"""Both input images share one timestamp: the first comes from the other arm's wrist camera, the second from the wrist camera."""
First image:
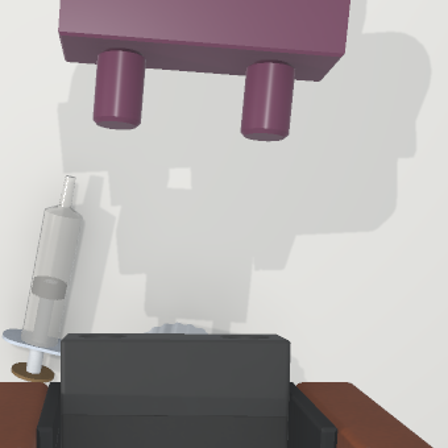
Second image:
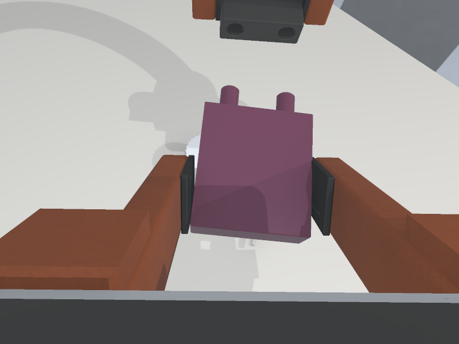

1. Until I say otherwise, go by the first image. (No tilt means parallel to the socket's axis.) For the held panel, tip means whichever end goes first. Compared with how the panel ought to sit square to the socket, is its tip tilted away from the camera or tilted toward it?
Toward it
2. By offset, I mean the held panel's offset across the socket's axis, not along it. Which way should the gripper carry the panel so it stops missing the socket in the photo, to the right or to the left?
It should carry it to the left.
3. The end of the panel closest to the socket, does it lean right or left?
It leans left.
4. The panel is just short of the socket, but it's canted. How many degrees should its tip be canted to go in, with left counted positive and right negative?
-4°
